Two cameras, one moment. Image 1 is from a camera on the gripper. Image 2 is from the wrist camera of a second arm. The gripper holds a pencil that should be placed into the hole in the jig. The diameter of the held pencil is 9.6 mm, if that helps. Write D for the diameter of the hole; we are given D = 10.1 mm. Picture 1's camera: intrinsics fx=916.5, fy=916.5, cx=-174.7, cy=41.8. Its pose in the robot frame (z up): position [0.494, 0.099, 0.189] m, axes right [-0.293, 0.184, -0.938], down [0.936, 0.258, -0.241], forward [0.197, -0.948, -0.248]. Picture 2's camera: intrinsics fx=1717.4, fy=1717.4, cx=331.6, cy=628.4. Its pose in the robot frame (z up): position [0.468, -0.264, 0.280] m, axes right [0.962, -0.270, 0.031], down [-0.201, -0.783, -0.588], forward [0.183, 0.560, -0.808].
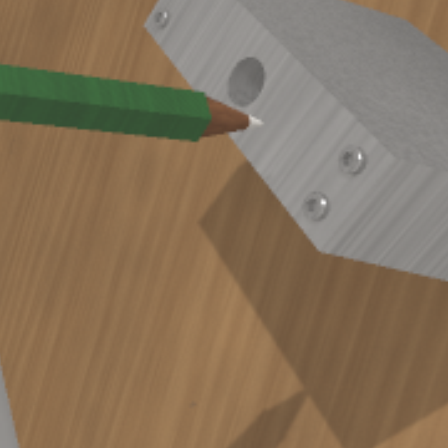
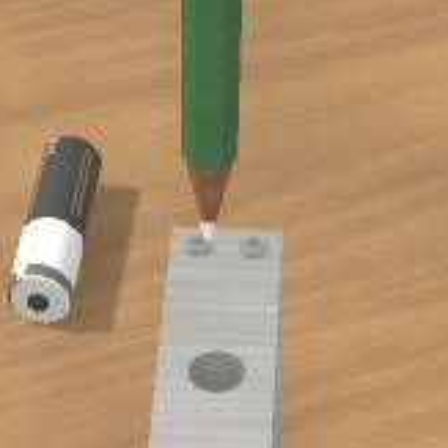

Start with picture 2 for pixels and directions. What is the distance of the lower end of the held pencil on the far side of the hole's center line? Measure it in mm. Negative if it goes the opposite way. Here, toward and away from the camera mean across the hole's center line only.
21.5
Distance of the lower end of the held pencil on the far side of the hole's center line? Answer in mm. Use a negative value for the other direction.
21.5
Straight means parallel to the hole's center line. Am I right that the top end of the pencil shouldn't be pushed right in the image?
Yes
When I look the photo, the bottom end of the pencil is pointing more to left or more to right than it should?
left
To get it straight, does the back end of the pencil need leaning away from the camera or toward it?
Toward the camera
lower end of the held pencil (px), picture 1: (260, 123)
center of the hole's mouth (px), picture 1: (245, 81)
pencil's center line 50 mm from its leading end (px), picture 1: (18, 93)
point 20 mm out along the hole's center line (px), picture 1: (160, 57)
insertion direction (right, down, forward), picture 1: [0.94, 0.24, 0.25]
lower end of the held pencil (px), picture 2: (208, 238)
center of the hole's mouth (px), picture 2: (216, 371)
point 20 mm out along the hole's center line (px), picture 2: (213, 285)
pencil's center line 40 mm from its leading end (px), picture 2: (211, 20)
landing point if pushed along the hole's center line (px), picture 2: (209, 286)
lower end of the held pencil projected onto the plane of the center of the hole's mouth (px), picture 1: (311, 137)
